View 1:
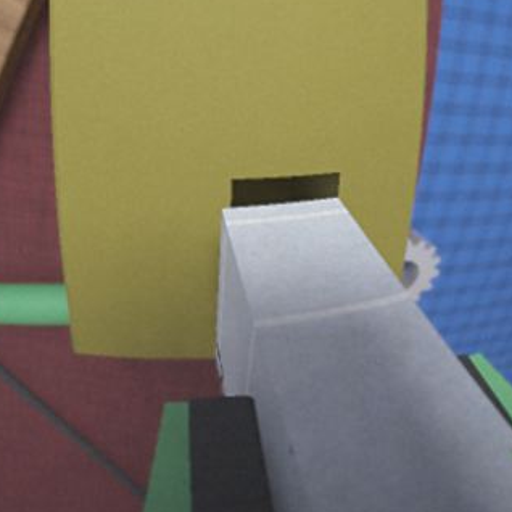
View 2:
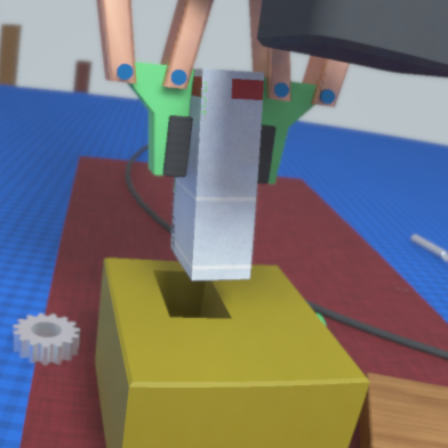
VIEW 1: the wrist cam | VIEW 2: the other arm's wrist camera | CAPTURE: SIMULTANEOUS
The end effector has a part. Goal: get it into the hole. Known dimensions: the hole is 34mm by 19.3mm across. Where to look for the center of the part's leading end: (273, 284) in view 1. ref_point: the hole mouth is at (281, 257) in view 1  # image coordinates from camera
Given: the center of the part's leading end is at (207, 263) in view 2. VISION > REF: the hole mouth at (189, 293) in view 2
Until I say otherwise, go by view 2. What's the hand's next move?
Swing the part's back end 5° to the right and 5° toward the viewer, pivoting on its leading end. Move the part 4.1 mm to the left and 1.1 mm away from the viewer. Then slide it straight in.
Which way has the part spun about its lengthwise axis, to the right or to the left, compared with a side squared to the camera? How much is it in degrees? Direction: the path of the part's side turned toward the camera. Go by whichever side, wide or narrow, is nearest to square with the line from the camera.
15° right
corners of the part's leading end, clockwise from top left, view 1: (222, 208), (337, 197), (313, 339), (215, 351)
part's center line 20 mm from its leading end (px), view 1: (307, 373)
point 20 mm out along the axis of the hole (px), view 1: (306, 322)
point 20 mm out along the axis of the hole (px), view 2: (198, 235)
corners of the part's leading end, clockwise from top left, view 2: (171, 249), (221, 248), (249, 279), (191, 280)
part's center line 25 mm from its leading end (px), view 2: (212, 184)
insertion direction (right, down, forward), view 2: [-0.13, 0.94, 0.32]
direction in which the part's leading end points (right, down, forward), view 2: [-0.05, 0.97, 0.23]
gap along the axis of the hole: 11.6 mm
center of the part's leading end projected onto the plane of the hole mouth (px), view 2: (202, 296)
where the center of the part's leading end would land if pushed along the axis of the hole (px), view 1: (262, 249)
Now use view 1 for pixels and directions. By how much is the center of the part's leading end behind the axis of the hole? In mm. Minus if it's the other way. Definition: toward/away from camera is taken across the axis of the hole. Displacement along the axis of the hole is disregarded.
-3.2
